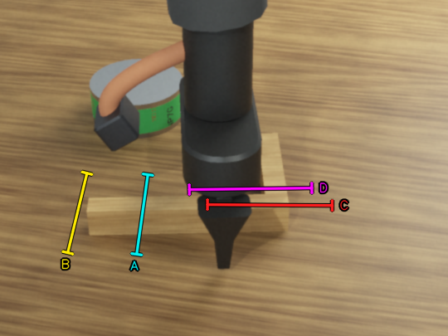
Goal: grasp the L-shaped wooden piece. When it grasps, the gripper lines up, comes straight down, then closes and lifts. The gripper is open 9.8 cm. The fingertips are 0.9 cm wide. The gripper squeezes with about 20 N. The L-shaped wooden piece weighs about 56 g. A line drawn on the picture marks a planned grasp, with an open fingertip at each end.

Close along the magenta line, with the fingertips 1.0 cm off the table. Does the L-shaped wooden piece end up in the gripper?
Yes.
